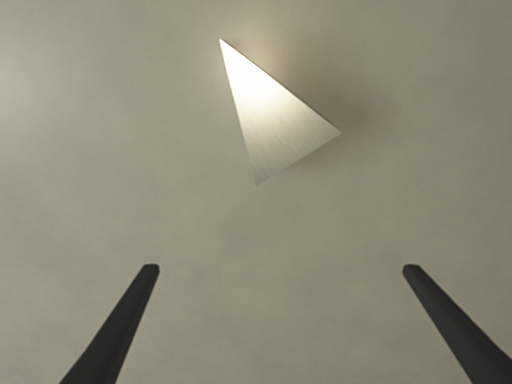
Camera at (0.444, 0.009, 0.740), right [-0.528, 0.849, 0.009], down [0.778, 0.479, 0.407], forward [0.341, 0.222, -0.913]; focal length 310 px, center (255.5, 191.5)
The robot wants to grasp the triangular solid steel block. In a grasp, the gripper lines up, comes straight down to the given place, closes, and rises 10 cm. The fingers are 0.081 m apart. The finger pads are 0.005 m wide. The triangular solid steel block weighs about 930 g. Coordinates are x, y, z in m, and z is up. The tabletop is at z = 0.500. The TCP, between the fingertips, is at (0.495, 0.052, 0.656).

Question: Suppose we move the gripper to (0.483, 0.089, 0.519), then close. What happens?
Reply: A finger hits the triangular solid steel block on the way in.

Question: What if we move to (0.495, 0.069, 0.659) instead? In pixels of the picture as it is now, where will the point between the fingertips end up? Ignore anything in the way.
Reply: (325, 298)

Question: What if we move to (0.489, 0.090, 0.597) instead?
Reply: (337, 220)

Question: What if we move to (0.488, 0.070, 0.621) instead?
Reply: (317, 226)

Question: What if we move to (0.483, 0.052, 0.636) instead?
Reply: (295, 214)
